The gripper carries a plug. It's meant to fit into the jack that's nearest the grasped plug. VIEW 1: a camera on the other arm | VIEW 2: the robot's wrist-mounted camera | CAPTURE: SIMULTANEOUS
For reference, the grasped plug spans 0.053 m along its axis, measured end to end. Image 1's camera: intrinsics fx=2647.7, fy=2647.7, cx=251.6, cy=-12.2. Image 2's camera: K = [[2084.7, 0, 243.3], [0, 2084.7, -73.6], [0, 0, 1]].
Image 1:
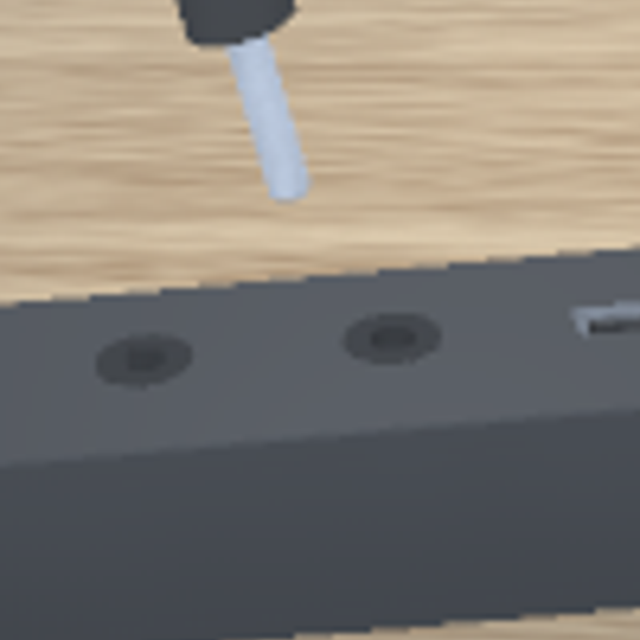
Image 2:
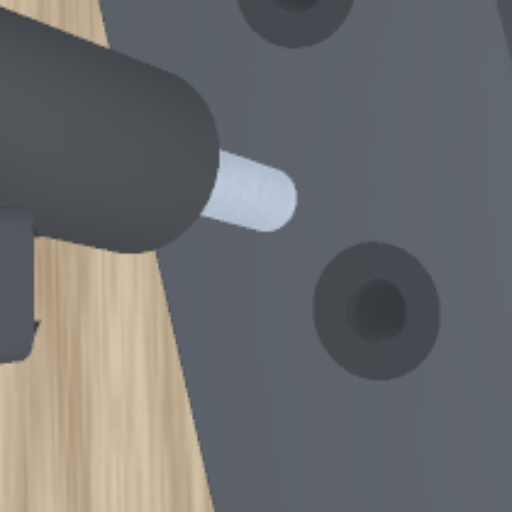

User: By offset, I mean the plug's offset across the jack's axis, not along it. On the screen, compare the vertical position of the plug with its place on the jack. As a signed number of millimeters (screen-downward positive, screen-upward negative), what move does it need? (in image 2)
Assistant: +8.3 mm

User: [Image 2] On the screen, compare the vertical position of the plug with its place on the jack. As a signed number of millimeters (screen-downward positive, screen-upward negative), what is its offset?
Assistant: -8.3 mm

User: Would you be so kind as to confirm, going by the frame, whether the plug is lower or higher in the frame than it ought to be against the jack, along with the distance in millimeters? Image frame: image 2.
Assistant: Higher, 8.3 mm

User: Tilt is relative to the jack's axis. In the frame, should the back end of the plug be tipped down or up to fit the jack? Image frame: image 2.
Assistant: down
